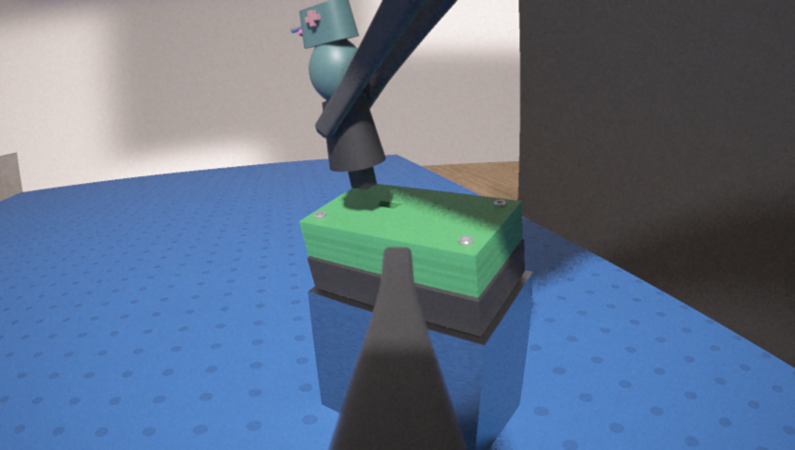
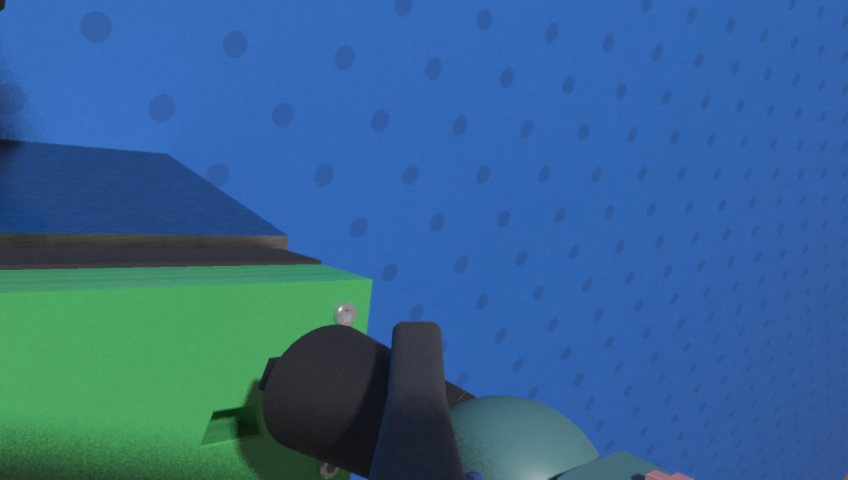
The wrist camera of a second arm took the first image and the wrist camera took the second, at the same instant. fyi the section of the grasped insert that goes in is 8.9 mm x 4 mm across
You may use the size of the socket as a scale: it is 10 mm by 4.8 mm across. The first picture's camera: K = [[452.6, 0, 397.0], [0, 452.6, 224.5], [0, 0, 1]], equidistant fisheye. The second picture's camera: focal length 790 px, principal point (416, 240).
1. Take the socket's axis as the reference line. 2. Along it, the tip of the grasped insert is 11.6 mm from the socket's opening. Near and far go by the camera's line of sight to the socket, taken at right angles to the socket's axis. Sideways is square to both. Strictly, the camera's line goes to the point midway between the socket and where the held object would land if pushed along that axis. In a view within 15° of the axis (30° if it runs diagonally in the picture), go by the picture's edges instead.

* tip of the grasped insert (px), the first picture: (362, 186)
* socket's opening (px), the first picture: (388, 204)
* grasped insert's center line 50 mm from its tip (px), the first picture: (328, 30)
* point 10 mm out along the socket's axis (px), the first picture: (384, 177)
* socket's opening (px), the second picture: (233, 425)
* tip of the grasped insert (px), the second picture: (285, 369)
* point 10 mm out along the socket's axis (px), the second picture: (271, 448)
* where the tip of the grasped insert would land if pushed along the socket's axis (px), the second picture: (240, 347)
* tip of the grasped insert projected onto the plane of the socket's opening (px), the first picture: (369, 218)

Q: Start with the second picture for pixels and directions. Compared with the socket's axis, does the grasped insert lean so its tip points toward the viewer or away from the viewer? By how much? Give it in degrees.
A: toward, 5°

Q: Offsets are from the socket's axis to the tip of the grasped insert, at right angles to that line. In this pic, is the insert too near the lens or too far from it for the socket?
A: Too near

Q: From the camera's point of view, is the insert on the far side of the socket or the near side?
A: The near side

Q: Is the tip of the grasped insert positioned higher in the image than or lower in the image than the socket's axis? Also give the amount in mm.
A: higher, 10 mm

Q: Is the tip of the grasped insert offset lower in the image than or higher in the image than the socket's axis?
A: higher
